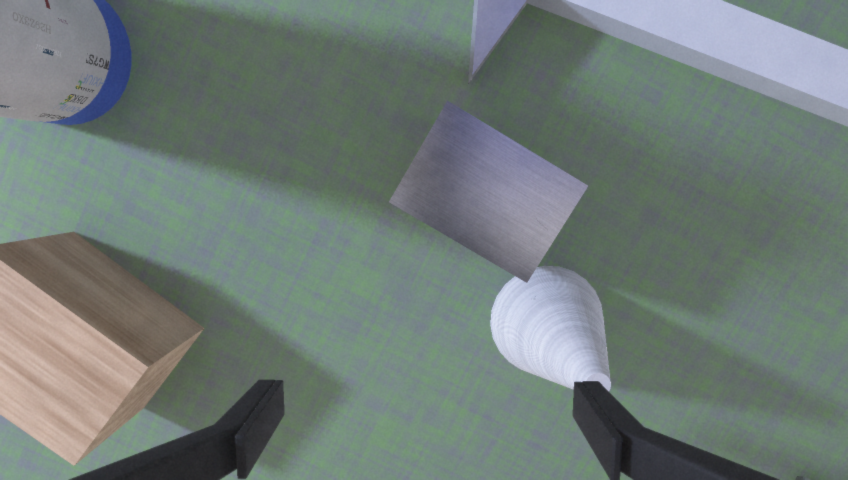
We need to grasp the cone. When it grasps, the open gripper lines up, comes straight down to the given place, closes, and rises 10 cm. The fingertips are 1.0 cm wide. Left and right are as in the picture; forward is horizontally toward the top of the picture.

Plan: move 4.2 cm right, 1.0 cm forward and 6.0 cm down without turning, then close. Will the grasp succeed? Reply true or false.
false

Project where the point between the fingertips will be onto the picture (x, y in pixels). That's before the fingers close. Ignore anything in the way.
(535, 306)

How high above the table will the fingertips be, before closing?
3.8 cm

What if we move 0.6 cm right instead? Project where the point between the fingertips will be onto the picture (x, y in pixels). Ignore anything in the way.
(450, 397)

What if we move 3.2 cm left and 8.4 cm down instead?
(356, 312)
